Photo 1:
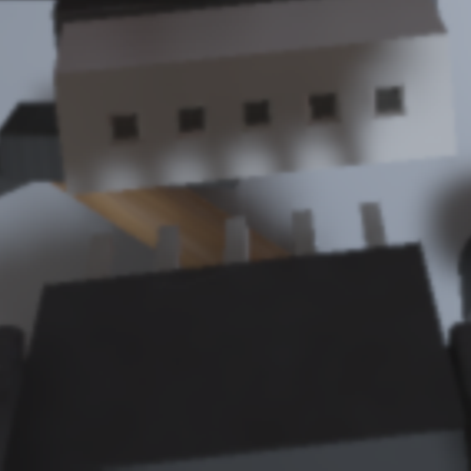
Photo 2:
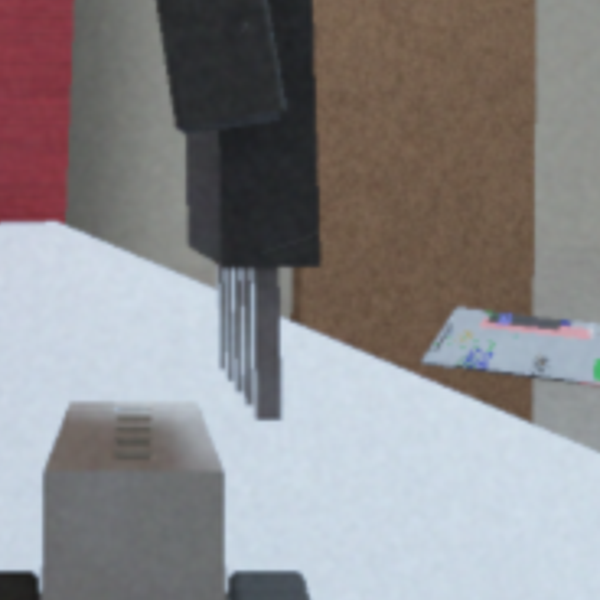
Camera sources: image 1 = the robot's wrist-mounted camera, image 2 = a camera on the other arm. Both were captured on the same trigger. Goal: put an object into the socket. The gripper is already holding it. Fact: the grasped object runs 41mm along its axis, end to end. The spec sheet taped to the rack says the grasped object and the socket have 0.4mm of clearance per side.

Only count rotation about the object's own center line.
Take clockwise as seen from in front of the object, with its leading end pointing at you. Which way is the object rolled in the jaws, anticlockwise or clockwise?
Clockwise
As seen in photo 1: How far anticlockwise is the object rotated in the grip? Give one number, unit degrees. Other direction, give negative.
7
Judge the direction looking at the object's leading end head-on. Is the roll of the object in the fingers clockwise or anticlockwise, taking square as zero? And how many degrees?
7° clockwise
